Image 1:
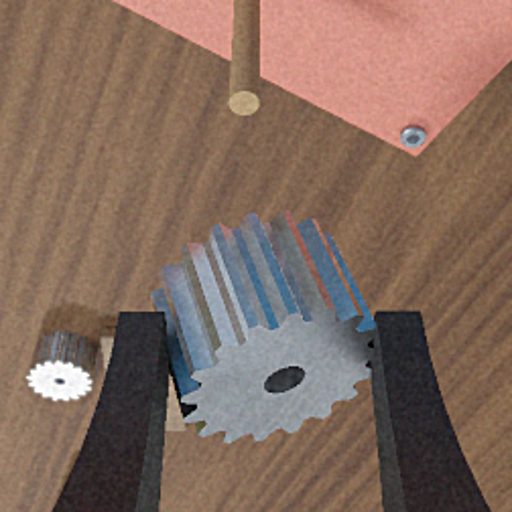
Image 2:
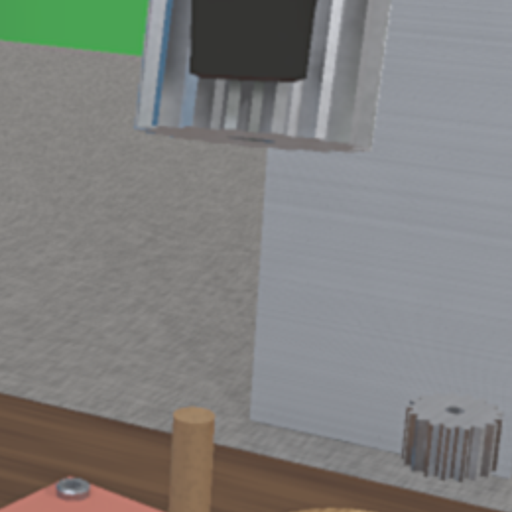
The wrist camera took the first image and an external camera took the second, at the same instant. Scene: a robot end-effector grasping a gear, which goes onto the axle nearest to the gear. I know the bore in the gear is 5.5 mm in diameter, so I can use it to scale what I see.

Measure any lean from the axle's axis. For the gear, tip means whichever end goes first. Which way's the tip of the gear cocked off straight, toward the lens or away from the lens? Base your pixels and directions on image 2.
Toward

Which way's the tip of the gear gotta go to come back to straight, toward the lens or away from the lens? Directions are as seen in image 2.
Away

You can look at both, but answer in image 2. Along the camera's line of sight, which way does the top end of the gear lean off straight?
Away from the camera

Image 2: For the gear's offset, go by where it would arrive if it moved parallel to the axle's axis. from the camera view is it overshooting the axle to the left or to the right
to the right

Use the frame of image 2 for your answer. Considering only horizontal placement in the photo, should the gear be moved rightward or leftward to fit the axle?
It should be moved leftward.

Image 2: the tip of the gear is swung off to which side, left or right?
left
